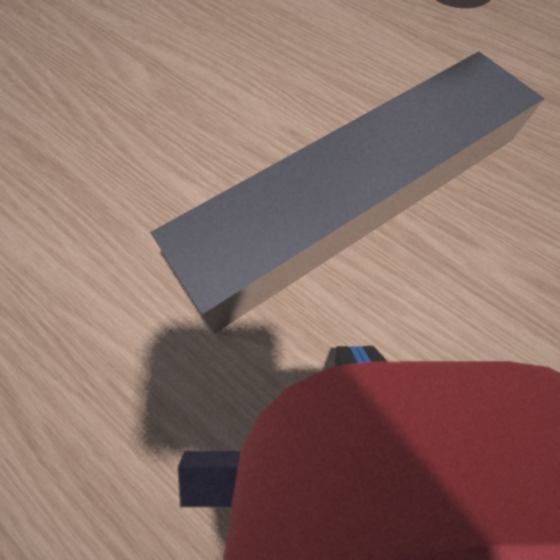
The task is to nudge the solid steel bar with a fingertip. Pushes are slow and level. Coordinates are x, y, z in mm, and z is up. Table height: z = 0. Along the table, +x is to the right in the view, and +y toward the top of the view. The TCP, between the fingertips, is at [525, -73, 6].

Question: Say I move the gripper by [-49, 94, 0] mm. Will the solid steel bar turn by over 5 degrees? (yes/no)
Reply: yes

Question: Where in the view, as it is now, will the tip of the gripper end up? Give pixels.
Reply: [238, 163]

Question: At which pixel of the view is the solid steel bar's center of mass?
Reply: [359, 179]

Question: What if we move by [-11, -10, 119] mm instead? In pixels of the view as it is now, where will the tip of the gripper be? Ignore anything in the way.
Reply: [524, 153]
